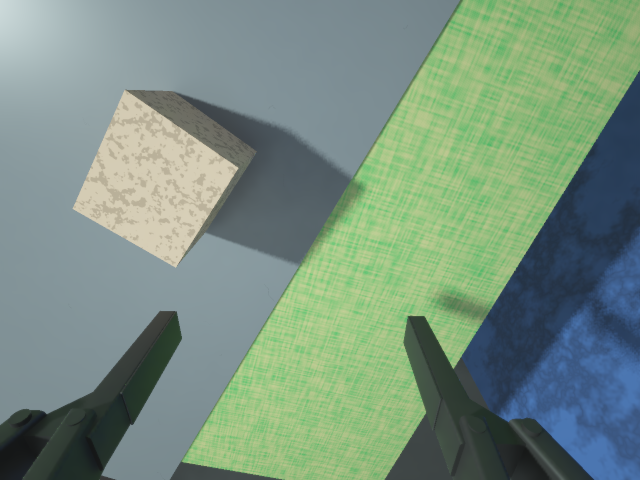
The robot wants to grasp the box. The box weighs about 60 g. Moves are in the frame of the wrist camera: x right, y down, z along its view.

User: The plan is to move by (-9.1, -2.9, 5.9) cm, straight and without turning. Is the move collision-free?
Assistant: Yes
